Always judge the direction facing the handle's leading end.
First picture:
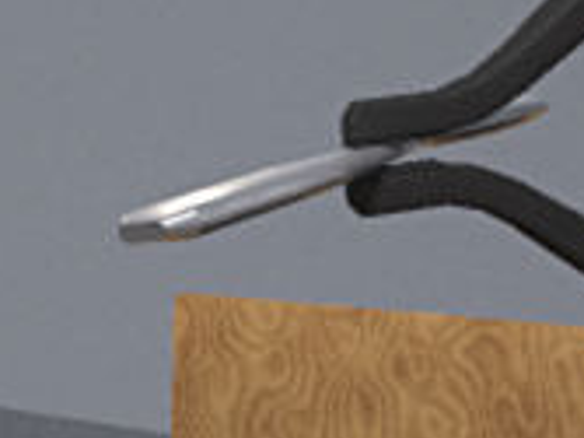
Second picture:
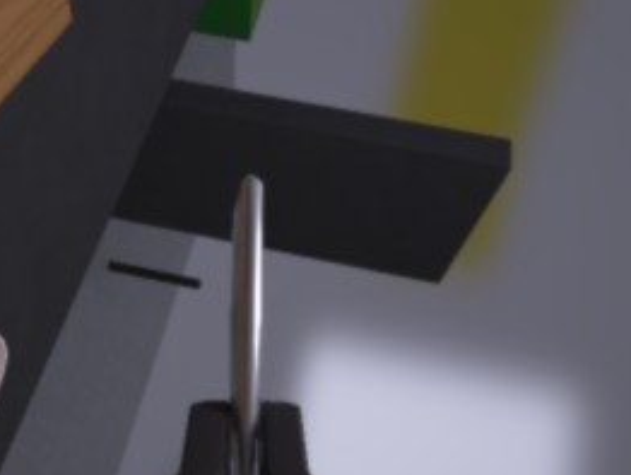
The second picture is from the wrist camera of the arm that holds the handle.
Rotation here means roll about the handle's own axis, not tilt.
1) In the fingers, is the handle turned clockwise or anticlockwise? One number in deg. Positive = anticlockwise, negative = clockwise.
9.7
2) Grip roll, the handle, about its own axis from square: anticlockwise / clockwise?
Anticlockwise
